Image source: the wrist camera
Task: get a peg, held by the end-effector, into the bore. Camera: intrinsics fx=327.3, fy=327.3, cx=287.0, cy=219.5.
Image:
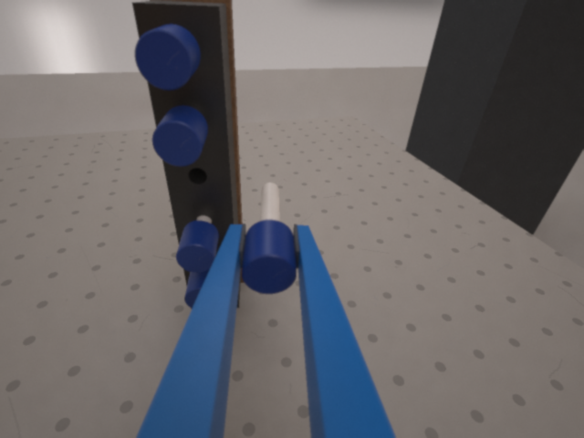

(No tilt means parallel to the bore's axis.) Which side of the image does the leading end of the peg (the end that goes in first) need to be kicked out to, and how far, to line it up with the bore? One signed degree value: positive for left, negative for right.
2.2°
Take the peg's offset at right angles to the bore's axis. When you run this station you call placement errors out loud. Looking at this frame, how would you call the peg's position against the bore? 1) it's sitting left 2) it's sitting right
2
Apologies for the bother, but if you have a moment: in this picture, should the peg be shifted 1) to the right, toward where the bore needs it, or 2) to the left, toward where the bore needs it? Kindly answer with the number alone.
2
